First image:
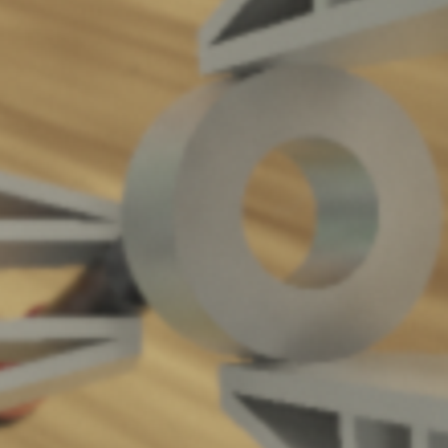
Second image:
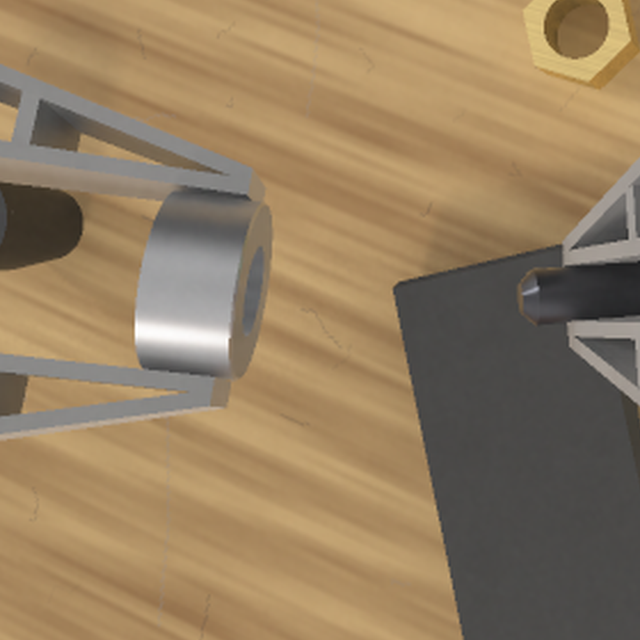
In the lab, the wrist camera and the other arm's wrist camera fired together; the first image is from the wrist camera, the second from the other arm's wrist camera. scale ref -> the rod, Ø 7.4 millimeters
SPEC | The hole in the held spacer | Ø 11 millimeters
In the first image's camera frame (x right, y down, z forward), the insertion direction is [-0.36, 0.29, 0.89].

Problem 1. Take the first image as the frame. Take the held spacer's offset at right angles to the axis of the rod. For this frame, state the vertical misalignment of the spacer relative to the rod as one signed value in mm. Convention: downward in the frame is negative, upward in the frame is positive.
-3.8 mm
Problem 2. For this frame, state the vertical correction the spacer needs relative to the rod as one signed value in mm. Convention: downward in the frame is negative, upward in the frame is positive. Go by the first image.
+3.8 mm
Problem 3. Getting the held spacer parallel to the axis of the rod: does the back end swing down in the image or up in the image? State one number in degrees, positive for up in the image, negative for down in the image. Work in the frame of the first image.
12
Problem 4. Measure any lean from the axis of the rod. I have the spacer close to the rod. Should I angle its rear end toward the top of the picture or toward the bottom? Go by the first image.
Top
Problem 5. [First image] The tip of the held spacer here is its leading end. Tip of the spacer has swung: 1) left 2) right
1
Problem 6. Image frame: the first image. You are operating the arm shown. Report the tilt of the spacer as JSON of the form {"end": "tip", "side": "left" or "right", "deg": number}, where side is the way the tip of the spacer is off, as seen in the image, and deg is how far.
{"end": "tip", "side": "left", "deg": 7}
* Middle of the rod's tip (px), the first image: [148, 263]
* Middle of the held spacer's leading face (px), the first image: [252, 216]
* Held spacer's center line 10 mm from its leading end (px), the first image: [310, 212]
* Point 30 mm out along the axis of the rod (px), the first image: [250, 177]
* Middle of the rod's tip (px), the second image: [520, 298]
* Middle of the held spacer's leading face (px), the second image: [253, 291]
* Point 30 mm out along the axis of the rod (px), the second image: [276, 320]
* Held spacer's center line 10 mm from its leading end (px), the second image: [165, 280]
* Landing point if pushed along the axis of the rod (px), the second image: [519, 269]
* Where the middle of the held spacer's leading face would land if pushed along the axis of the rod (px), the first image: [141, 303]
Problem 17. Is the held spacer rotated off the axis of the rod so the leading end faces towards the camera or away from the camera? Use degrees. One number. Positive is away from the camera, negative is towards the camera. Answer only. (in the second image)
-7
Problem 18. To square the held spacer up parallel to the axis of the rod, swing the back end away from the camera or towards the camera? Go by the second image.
Towards
